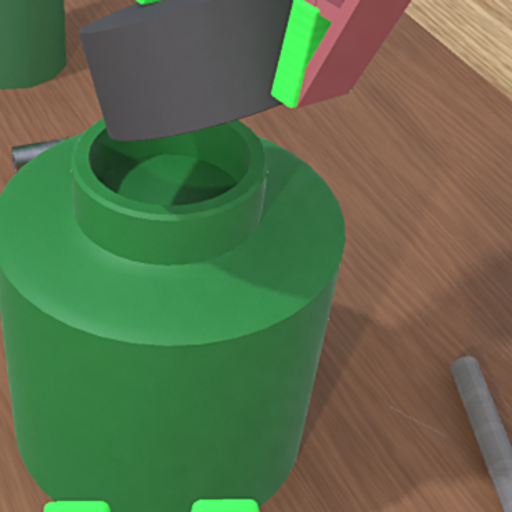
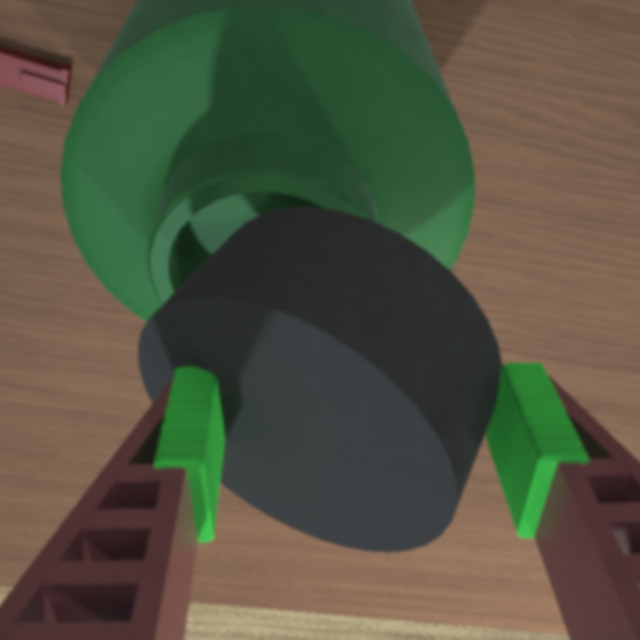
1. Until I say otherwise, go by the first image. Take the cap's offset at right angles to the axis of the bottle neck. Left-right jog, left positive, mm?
13.3 mm
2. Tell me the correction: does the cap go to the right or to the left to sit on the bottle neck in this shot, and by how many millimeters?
To the left, 13.3 millimeters
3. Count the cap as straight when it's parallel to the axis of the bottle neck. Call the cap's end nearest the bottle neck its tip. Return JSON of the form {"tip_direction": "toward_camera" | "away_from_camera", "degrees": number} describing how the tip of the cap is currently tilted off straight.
{"tip_direction": "toward_camera", "degrees": 22}
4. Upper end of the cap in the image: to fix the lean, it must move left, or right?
right
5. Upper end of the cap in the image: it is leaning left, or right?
left
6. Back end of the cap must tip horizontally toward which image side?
Right
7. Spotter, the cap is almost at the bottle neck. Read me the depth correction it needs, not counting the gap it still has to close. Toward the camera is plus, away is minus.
-10.3 mm
